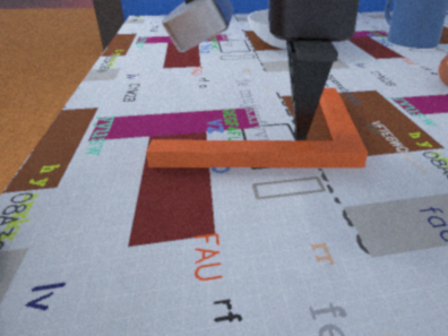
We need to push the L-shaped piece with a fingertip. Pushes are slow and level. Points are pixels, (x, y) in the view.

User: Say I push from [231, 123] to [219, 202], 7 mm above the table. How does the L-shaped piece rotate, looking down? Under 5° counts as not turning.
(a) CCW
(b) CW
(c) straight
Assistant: a
